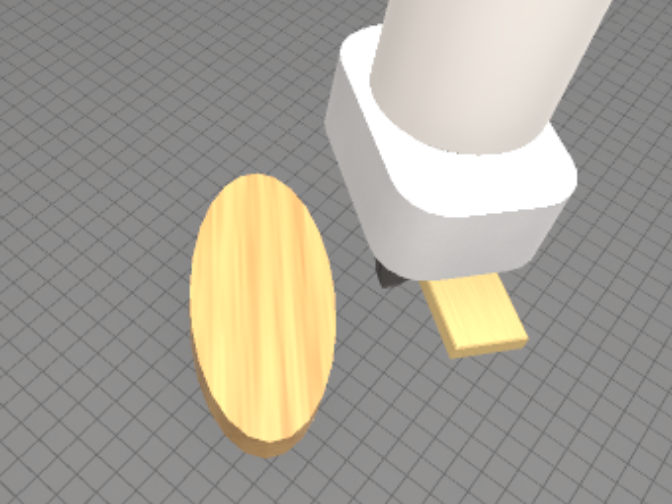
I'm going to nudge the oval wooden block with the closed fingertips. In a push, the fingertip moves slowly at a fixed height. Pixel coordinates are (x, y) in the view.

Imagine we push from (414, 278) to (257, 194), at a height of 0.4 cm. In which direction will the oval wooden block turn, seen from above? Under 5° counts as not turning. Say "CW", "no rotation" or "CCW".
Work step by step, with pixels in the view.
In the view, it goes mostly left.
The center of mass is at (260, 302).
The push's line passes above the center of mass.
Pushing left, above the center of mass, turns it counterclockwise.
Answer: CCW
